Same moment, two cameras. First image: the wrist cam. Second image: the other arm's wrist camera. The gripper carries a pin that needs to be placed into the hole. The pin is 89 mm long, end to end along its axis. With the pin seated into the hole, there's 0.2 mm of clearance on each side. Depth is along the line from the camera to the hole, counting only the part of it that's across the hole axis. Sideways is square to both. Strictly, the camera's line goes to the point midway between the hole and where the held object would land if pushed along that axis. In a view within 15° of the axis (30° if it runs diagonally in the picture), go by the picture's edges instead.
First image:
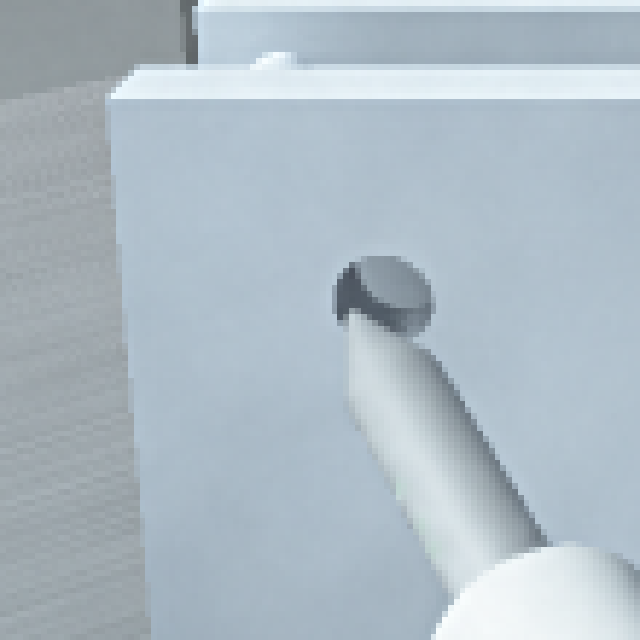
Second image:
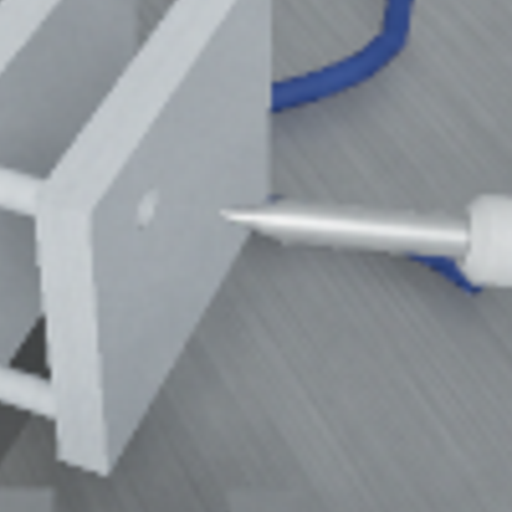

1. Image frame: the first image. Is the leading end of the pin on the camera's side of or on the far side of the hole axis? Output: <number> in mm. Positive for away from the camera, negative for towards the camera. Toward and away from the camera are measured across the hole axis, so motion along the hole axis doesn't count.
-2.4
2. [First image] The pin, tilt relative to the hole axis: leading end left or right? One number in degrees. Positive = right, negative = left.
-27
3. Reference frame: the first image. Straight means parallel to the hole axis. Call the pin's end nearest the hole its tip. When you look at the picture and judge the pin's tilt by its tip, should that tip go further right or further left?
The tip should go further right.
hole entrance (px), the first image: [383, 301]
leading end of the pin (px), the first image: [354, 317]
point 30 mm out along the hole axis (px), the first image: [280, 493]
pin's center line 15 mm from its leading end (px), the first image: [430, 450]
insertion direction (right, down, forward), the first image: [0.00, -0.30, 0.95]
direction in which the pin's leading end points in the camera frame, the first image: [-0.42, -0.45, 0.79]
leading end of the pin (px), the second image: [220, 214]
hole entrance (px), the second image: [146, 209]
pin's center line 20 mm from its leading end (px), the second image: [372, 228]
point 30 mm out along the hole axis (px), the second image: [366, 271]
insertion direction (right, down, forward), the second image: [-0.91, -0.23, 0.35]
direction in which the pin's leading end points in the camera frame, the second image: [-0.99, -0.11, -0.11]
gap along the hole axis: 10.2 mm
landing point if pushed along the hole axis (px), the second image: [146, 193]
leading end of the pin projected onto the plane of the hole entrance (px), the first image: [385, 261]
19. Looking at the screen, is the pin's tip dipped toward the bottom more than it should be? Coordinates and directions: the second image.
Yes
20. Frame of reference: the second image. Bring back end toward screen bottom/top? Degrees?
Toward screen bottom, 10°
